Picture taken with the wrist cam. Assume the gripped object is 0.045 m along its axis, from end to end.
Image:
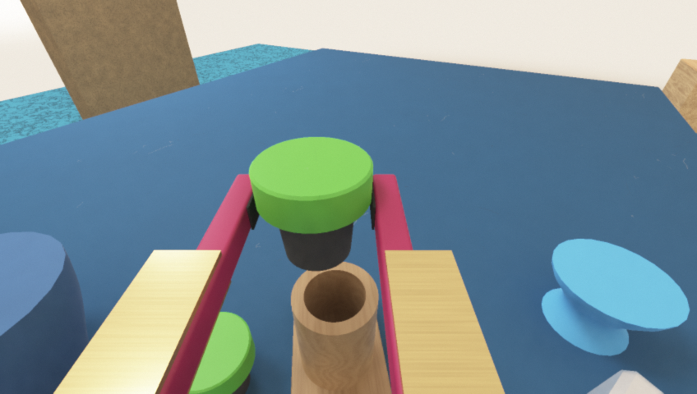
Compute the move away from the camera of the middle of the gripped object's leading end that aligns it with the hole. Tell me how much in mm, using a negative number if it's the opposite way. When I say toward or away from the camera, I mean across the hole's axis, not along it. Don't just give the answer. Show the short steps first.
Lower end at (318, 246), hole at (334, 294)
Gap along the axis ≈ 40.7 mm
Pushed straight in, it lands at (322, 299)
Its miss has a component of 3.9 px closer to the camera
Scale that way ≈ 1.52 px/mm
Offset = 3.9 / 1.52 = 2.6 mm
=> 2.6
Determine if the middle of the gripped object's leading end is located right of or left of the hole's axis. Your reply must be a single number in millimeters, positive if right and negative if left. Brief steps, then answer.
Lower end at (318, 246), hole at (334, 294)
Gap along the axis ≈ 40.7 mm
Pushed straight in, it lands at (322, 299)
Its miss has a component of 12.4 px left
Scale that way ≈ 1.81 px/mm
Offset = 12.4 / 1.81 = 6.9 mm
=> -6.9
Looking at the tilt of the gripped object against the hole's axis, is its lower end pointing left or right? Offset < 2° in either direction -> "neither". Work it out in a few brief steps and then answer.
Lower end at (318, 246)
30 mm back along its center line: (314, 194)
If it were straight, that would be at (314, 194)
The difference has a component of 0.0 px left
At about 2.42 px/mm, that's 0.0 / 2.42 = 0.0 mm
Its back end leans asin(0.0 / 30) = 0° that way
=> neither
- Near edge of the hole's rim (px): (337, 322)
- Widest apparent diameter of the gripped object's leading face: 65 px
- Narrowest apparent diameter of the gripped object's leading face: 46 px
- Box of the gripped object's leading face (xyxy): [285, 224, 350, 271]
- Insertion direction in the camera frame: [0.00, 0.81, 0.59]
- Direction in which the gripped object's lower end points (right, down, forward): [0.00, 0.81, 0.59]
